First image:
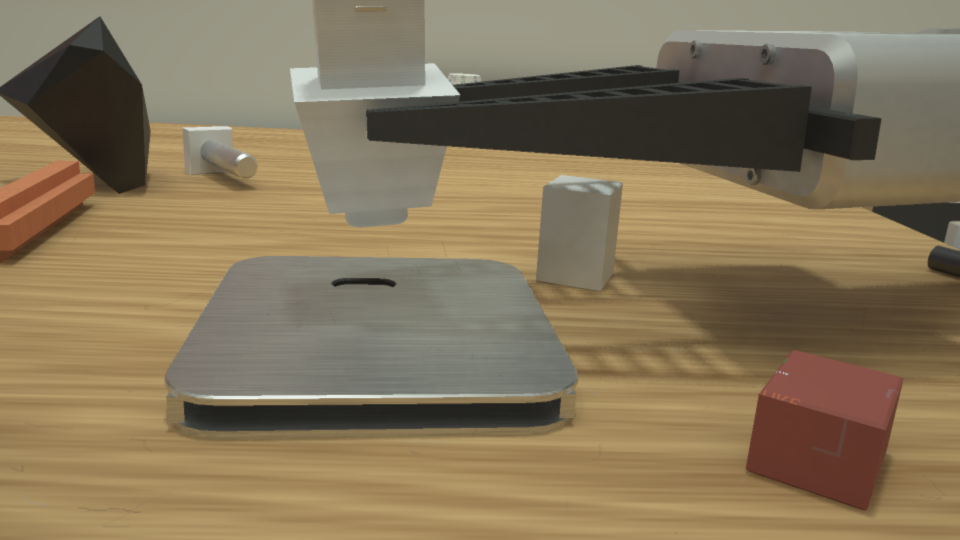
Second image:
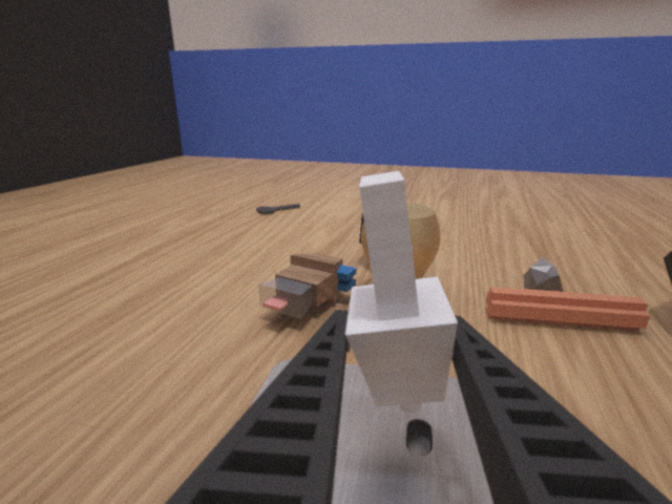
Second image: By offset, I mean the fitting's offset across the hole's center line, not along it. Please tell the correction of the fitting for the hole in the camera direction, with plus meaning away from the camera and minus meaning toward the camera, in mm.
+3.3 mm
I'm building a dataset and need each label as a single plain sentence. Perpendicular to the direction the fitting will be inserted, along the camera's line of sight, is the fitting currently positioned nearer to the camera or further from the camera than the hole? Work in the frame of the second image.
It is positioned nearer to the camera.
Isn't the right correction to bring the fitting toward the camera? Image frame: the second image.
No
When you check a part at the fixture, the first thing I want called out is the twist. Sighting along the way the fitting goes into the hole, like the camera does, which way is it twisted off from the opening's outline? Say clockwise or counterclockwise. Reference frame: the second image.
counterclockwise
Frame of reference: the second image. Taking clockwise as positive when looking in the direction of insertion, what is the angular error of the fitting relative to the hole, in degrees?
-7.3°
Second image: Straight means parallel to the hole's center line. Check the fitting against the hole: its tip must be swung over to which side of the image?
Left
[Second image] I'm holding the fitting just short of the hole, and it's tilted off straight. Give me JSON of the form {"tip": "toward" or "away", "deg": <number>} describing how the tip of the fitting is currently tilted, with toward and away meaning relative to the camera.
{"tip": "toward", "deg": 2.6}
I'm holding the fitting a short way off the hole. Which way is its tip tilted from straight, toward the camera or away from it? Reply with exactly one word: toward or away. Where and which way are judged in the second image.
toward
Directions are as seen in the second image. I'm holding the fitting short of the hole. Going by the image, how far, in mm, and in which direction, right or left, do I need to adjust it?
4.5 mm, right
